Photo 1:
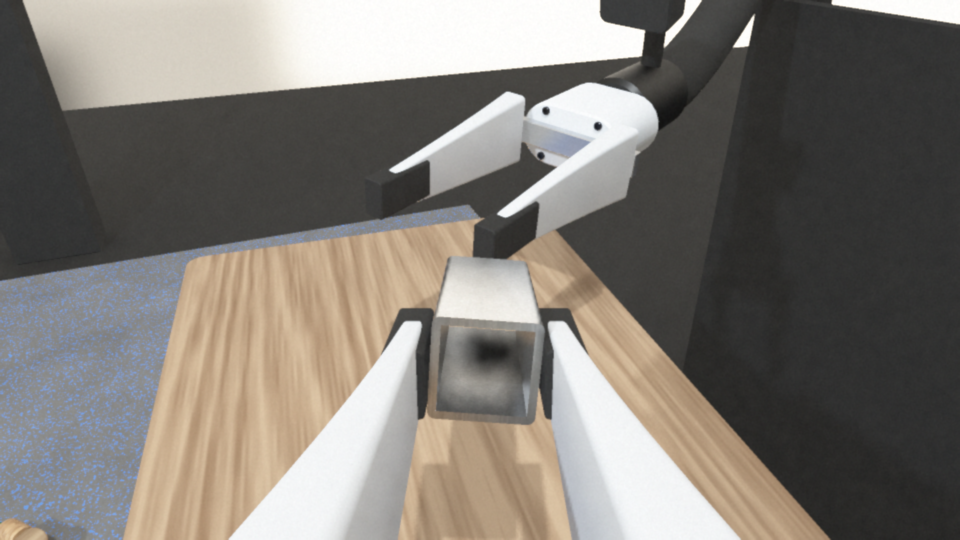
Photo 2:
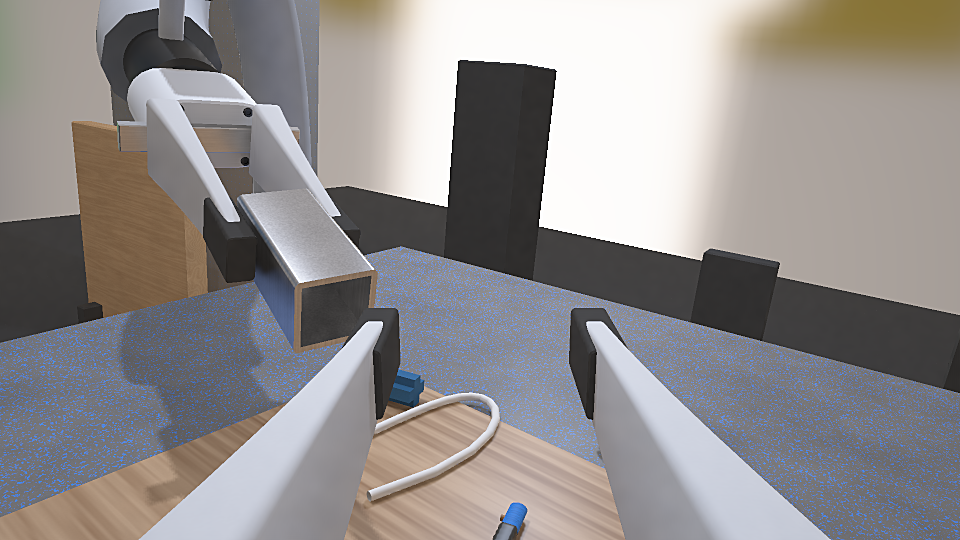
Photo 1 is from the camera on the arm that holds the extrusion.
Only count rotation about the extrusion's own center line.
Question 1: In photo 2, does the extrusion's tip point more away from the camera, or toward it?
Toward

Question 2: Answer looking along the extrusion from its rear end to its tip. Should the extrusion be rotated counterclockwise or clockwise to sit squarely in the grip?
Counterclockwise

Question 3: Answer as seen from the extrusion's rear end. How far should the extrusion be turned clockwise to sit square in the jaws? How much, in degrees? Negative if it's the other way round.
-4.4

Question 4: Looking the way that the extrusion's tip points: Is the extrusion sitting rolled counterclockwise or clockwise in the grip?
Clockwise
